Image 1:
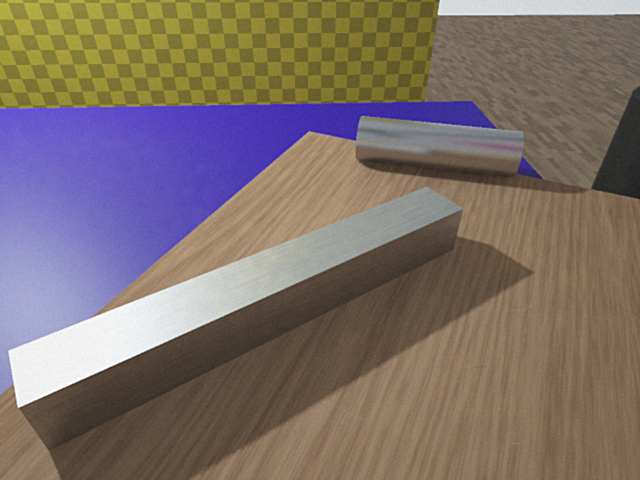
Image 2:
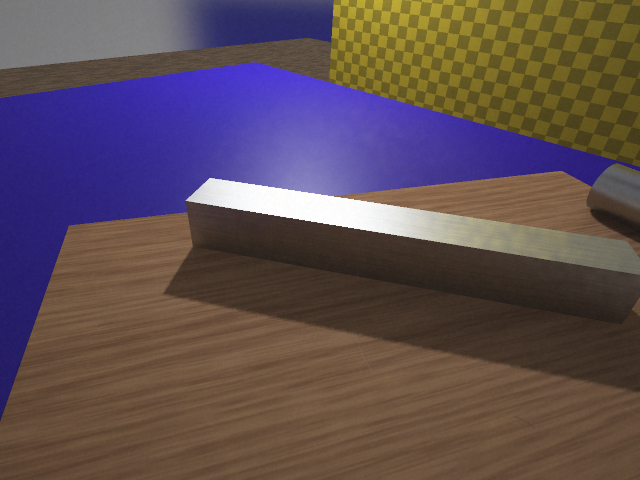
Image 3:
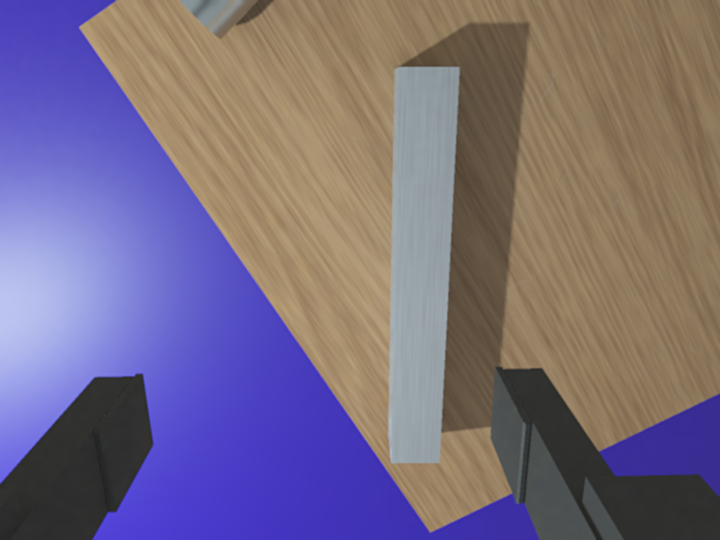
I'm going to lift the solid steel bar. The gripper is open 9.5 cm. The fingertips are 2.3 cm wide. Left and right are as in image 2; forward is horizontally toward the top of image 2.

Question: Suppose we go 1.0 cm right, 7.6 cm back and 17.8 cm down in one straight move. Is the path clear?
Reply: Yes.
